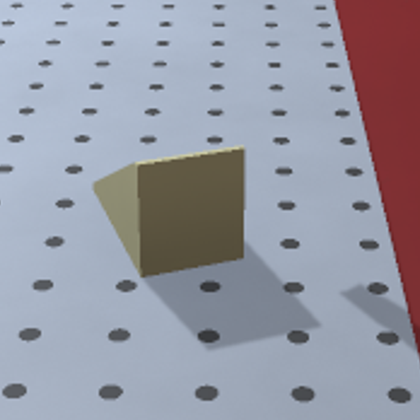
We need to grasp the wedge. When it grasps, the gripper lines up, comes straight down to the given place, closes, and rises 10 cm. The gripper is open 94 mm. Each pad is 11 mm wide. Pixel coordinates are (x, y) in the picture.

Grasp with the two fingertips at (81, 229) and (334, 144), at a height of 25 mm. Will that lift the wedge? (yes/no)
yes
